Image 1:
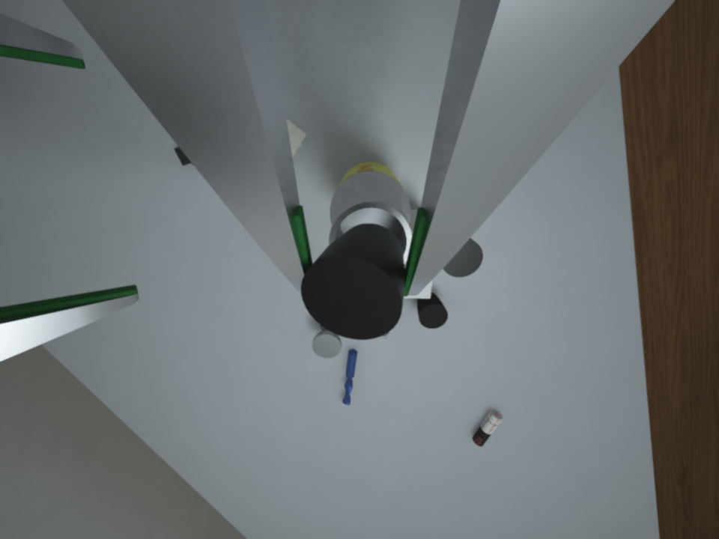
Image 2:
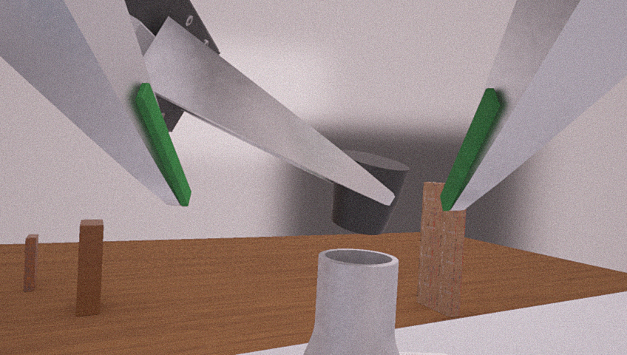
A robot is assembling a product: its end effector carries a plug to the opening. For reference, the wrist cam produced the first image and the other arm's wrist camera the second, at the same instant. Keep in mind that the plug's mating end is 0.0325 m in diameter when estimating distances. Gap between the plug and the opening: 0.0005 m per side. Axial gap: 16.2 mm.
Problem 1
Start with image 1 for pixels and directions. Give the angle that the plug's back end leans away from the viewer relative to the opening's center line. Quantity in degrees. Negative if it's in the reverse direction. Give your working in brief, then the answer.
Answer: Leading end at (371, 252)
30 mm back along its center line: (352, 295)
If it were straight, that would be at (371, 285)
The difference has a component of 11.3 px away from the viewer
At about 2.66 px/mm, that's 11.3 / 2.66 = 4.2 mm
Its back end leans asin(4.2 / 30) = 8° that way, so its leading end points toward the viewer
=> 8
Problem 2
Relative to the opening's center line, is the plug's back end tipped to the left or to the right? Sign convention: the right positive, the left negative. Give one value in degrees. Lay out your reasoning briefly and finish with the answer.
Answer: Leading end at (371, 252)
30 mm back along its center line: (352, 295)
If it were straight, that would be at (371, 285)
The difference has a component of 20.2 px to the left
At about 3.01 px/mm, that's 20.2 / 3.01 = 6.7 mm
Its back end leans asin(6.7 / 30) = 13° that way, so its leading end points to the right
=> -13
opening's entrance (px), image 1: (370, 243)
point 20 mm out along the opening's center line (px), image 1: (371, 259)
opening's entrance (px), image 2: (358, 256)
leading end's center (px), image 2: (357, 223)
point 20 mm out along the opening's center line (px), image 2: (360, 216)
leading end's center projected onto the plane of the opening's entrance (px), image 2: (355, 256)
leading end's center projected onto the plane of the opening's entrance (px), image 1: (370, 240)
